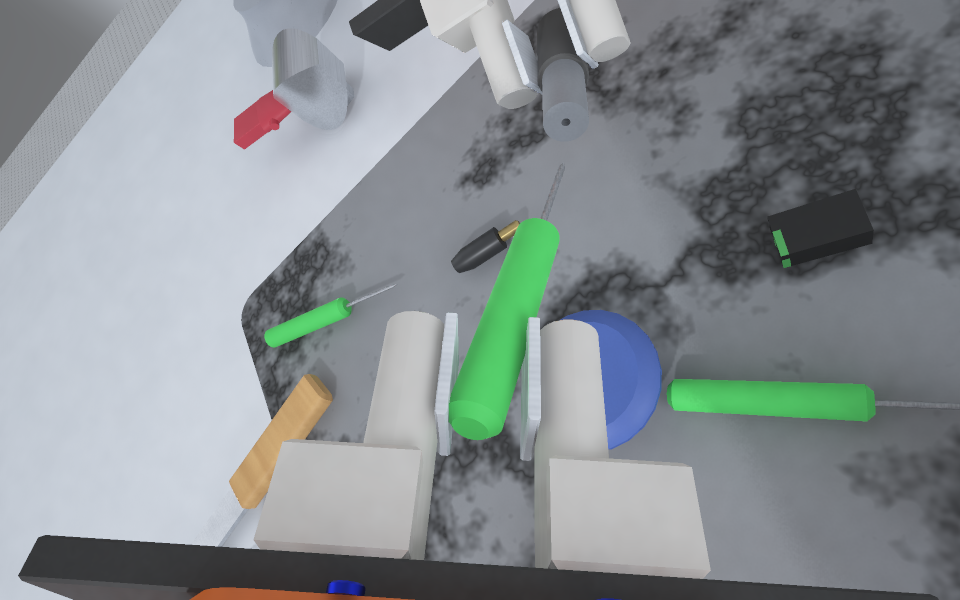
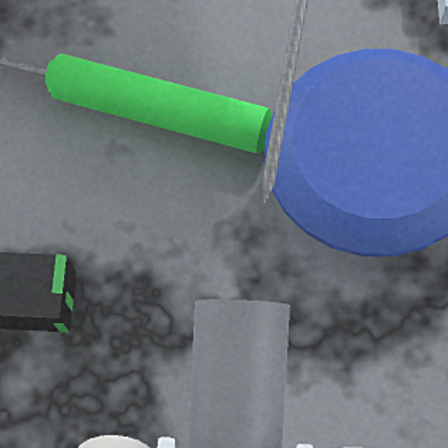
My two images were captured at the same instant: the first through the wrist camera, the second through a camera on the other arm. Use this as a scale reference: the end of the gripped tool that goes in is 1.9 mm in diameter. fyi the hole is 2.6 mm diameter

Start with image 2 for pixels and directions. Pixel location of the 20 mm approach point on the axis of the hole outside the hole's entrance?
(249, 160)

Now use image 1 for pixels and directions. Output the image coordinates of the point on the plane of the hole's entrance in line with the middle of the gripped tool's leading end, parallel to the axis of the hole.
(561, 132)

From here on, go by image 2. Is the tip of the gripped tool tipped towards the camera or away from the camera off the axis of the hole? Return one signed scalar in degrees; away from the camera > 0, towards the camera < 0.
+12.5

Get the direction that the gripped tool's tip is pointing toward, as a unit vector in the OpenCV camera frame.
[-0.16, 0.94, 0.30]

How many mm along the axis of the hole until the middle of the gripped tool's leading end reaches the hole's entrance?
14.7 mm

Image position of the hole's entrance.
(242, 303)

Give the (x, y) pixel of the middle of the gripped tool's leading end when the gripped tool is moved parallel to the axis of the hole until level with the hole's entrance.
(259, 305)

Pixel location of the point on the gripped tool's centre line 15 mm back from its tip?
(284, 92)

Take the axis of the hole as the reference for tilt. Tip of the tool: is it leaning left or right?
Left.

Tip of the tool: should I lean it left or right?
Right.

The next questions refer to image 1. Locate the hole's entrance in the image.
(565, 122)

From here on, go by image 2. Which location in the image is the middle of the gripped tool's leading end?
(264, 202)

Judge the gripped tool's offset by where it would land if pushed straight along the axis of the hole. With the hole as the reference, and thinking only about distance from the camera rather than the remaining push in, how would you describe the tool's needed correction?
Closer to the camera

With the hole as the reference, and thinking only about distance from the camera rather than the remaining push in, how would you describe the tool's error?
Further from the camera than the target

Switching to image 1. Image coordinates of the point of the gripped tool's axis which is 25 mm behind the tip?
(546, 212)

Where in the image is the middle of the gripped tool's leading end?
(563, 162)

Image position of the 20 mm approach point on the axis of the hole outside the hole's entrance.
(568, 164)

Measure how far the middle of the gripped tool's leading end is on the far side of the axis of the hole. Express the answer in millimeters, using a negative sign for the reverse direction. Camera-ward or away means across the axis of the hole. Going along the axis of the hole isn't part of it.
+3.3

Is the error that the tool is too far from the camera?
Yes
